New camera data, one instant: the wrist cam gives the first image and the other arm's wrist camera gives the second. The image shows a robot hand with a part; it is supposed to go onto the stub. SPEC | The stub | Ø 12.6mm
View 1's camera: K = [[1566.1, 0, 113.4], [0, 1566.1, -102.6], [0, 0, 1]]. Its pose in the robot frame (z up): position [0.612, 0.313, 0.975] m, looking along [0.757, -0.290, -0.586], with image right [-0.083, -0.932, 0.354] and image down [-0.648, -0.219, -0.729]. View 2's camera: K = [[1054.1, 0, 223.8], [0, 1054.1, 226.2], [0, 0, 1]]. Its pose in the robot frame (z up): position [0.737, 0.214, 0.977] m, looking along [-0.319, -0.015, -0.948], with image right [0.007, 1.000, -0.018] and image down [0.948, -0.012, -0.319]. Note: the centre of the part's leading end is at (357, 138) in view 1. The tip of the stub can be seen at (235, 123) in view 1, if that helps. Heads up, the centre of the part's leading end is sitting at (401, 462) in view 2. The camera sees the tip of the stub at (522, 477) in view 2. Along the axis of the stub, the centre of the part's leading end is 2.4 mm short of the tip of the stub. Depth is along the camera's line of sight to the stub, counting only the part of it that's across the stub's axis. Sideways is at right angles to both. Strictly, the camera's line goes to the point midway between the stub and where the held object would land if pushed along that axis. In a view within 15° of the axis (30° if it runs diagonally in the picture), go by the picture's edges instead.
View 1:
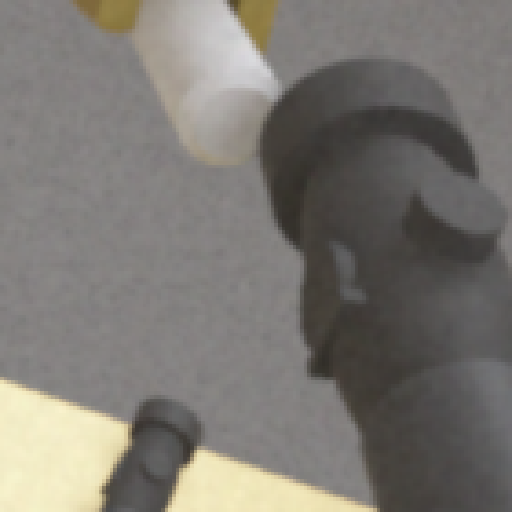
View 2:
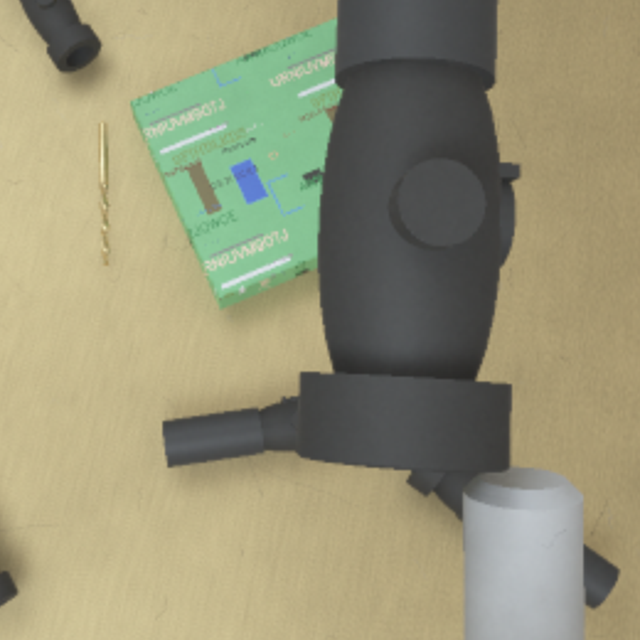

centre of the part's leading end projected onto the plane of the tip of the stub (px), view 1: (349, 127)

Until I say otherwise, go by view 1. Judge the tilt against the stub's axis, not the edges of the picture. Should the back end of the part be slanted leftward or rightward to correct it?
It should be slanted rightward.

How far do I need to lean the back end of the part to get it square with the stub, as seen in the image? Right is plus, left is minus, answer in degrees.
9.9°

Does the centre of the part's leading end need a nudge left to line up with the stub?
yes

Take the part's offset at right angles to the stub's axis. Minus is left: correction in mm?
-10.6 mm
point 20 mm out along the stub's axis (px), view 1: (290, 221)

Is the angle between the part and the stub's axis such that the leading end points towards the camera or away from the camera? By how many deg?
towards, 3.7°

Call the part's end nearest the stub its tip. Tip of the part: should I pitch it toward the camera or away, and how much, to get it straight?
Away, 3.7°
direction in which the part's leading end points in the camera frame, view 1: [-0.08, -0.49, 0.87]
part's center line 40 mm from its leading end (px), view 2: (413, 97)
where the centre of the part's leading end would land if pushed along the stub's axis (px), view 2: (401, 484)
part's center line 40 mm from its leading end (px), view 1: (453, 417)
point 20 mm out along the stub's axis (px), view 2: (521, 293)

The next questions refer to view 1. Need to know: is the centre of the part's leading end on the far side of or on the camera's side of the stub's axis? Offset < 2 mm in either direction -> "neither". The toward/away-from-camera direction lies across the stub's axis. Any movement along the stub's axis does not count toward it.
far side

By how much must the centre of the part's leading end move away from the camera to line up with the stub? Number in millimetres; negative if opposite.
-8.5

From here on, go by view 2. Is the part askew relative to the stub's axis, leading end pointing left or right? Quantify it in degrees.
left, 1.8°

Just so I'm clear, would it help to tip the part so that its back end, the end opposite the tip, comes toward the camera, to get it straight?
Yes

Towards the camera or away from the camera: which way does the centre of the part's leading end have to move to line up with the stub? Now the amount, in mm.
away, 4.9 mm

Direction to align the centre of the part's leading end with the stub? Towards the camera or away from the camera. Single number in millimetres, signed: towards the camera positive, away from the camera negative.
-4.9
